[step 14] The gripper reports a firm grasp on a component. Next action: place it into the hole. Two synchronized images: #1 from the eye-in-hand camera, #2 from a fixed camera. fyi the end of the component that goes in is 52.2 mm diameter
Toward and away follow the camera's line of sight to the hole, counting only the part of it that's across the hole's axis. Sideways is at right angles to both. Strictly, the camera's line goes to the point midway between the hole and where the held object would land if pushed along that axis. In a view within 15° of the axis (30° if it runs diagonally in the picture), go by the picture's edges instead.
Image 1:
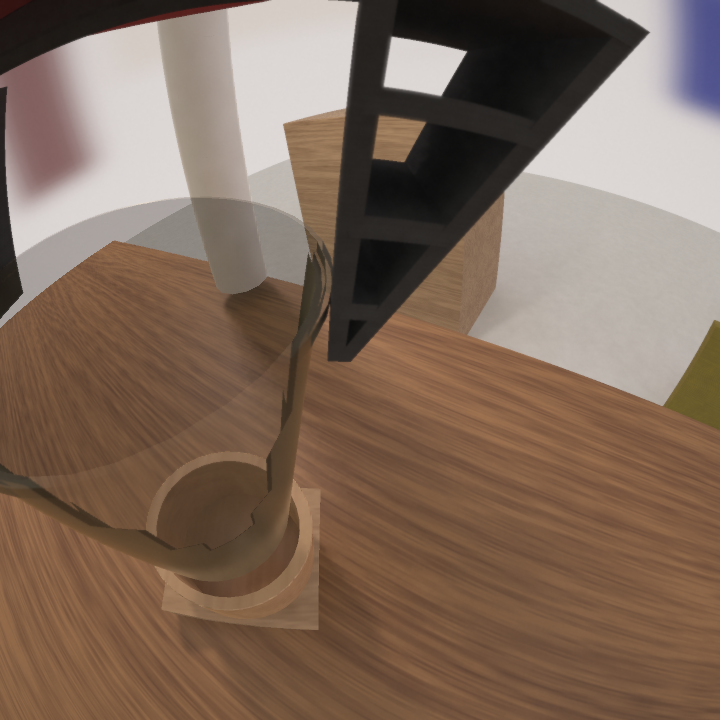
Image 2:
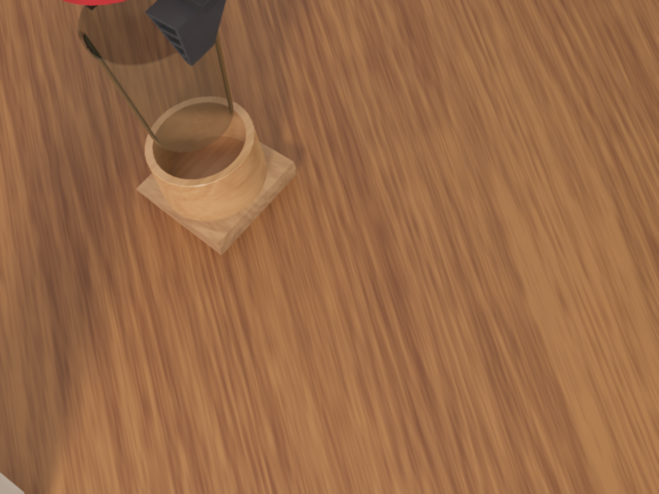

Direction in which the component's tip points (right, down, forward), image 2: [0.16, 0.52, 0.84]
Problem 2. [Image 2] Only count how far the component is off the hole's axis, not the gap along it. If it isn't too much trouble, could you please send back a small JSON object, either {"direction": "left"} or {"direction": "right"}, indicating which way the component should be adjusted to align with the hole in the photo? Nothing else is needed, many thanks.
{"direction": "left"}
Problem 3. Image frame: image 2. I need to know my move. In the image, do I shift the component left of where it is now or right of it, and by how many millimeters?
Left of it, 0.8 mm
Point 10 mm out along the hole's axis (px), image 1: (219, 515)
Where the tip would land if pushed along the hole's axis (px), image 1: (226, 527)
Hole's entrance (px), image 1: (225, 524)
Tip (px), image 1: (212, 506)
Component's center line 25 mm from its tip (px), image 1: (191, 471)
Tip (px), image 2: (190, 116)
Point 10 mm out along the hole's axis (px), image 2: (194, 129)
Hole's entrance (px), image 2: (199, 140)
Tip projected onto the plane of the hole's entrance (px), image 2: (199, 138)
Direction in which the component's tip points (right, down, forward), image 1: [-0.10, 0.72, 0.69]
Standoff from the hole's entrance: 21.4 mm
